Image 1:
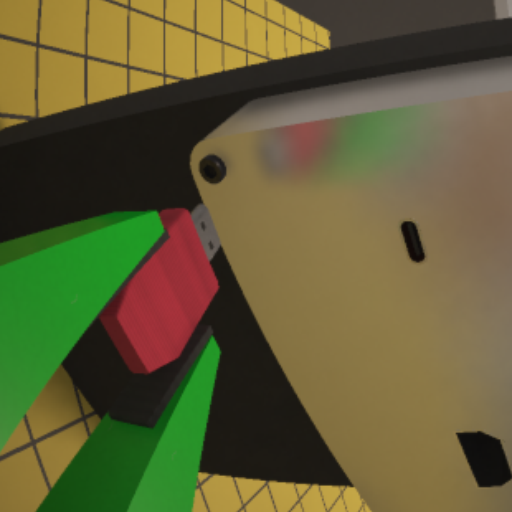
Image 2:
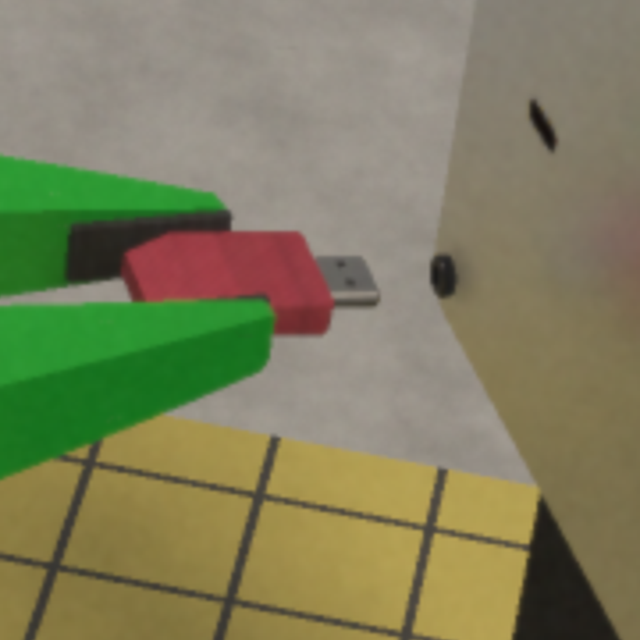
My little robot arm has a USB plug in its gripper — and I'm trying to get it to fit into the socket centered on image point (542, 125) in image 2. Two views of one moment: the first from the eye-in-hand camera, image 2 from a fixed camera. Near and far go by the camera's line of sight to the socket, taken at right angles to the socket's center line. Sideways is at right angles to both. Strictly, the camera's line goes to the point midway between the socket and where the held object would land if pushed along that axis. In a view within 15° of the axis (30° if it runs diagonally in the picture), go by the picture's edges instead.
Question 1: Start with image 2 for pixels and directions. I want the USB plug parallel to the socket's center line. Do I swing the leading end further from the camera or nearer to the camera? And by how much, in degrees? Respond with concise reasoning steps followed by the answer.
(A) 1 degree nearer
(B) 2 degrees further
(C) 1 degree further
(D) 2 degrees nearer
If it were straight, the USB plug would be seen about 71° from end-on
It's seen about 69° from end-on
Its back end leans 71 - 69 = 2° nearer to the camera, so its leading end points further from the camera
Final answer: D
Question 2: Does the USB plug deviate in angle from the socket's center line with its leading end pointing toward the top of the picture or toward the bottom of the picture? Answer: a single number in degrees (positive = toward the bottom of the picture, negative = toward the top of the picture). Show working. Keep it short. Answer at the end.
Leading end at (369, 281)
20 mm back along its center line: (210, 284)
If it were straight, that would be at (208, 293)
The difference has a component of 8.4 px toward the top of the picture
At about 8.55 px/mm, that's 8.4 / 8.55 = 1.0 mm
Its back end leans asin(1.0 / 20) = 3° that way, so its leading end points toward the bottom of the picture
Final answer: 3
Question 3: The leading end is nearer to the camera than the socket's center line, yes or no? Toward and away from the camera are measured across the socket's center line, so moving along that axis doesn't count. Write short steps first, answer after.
Image 2: leading end at (369, 281), socket at (542, 125)
Image 1: leading end at (208, 225), socket at (412, 241)
Let g be the gap along the axis, d the offset away from image 2's camera, and s the offset downward in image 2
s ≈ 16.6 mm
In image 2 it looks 21.5 mm out along the axis: 0.93 g + 0.36 d - 0.01 s = 21.5
In image 1 it looks -33.0 mm across the axis (right is positive): -0.9 d - 0.43 s = -33.0
Solving: g = 12.2 mm, d = 28.7 mm
Final answer: No
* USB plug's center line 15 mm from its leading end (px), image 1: (169, 279)
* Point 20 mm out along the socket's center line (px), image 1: (389, 316)
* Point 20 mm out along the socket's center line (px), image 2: (374, 136)
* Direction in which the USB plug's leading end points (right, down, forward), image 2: [0.95, -0.02, 0.32]
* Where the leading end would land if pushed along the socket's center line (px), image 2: (466, 274)
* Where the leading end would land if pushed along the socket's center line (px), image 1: (239, 190)
